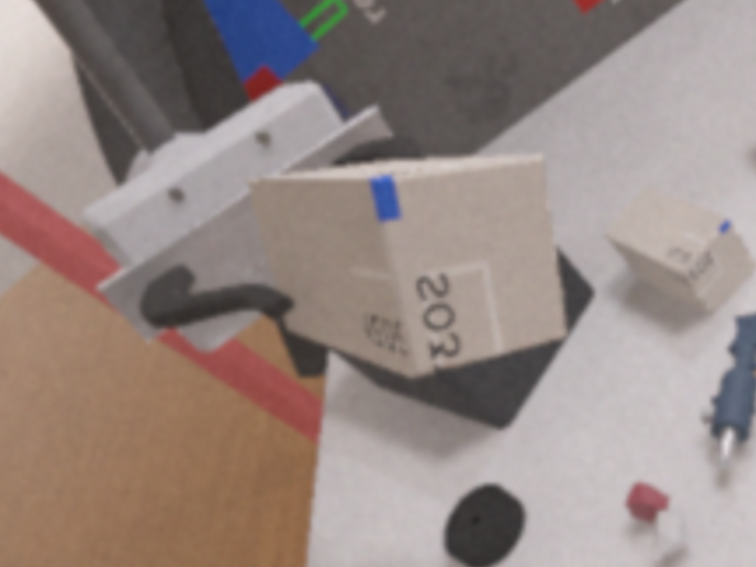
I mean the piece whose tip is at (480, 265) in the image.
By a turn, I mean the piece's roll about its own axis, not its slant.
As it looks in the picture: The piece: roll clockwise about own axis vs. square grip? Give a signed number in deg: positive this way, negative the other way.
24
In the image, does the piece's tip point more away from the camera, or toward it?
toward
